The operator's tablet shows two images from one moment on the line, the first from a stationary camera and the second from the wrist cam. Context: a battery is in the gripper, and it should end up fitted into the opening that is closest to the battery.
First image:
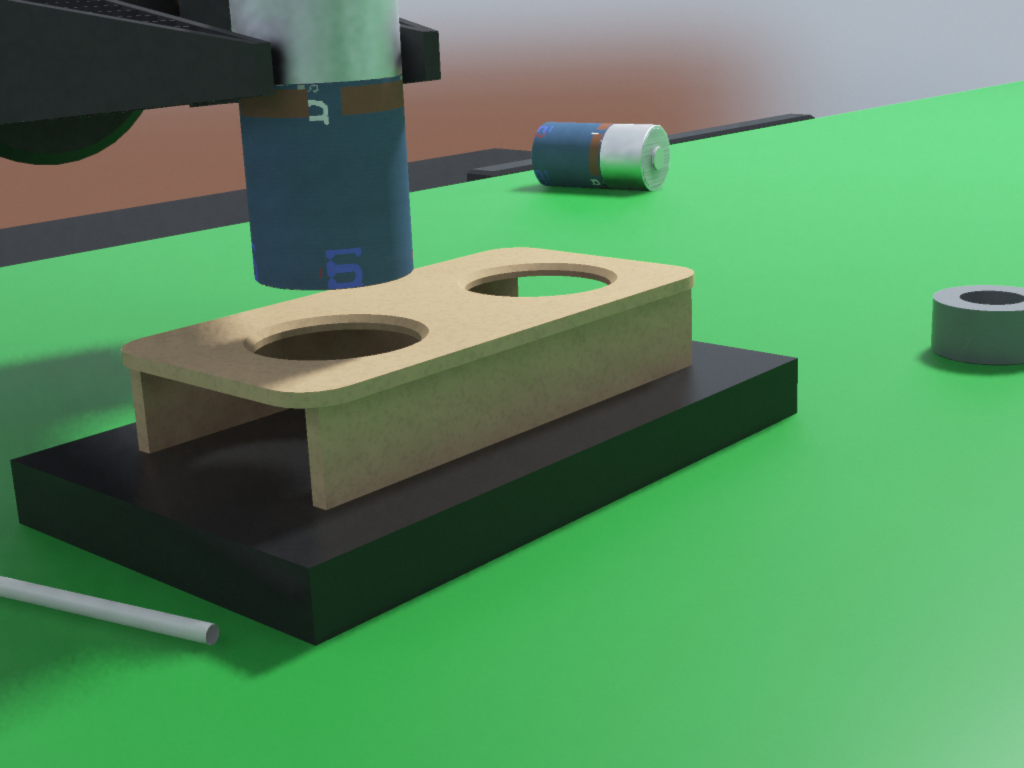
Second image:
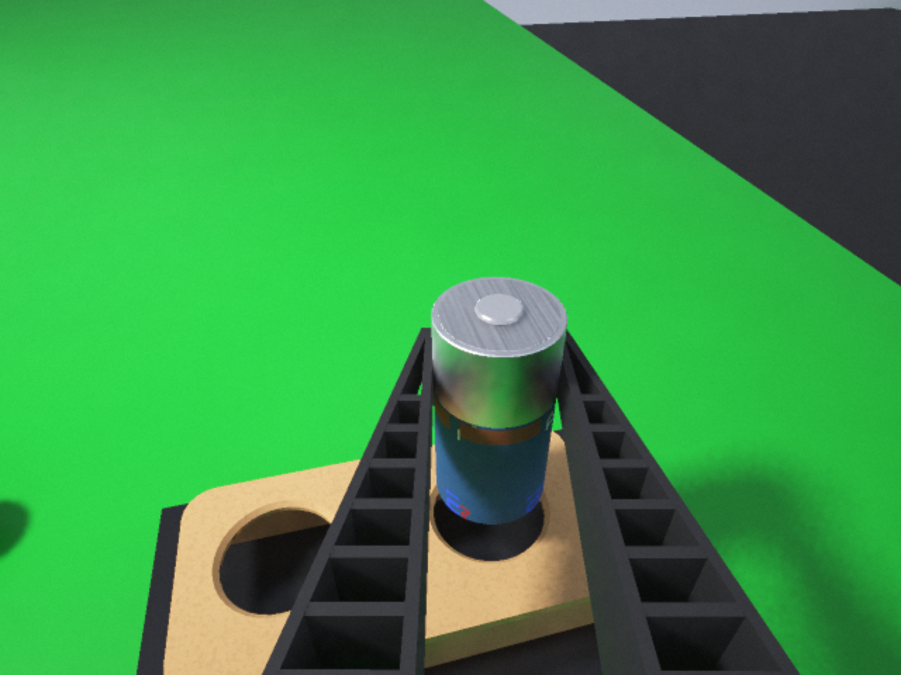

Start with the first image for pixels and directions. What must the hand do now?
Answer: It's lined up and straight, so slide it straight in.
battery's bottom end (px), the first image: [334, 274]
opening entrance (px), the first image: [336, 335]
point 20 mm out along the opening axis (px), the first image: [327, 216]
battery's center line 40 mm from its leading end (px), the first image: [315, 23]
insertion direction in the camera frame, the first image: [0.04, 0.96, 0.28]
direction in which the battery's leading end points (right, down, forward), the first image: [0.04, 0.96, 0.28]
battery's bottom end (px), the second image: [489, 479]
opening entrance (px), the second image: [488, 507]
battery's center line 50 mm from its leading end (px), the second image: [499, 312]
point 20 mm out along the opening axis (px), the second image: [492, 455]
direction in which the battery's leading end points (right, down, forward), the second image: [0.00, 0.79, 0.62]
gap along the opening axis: 10.5 mm
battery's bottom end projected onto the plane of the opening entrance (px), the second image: [488, 505]
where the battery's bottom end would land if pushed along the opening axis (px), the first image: [339, 336]
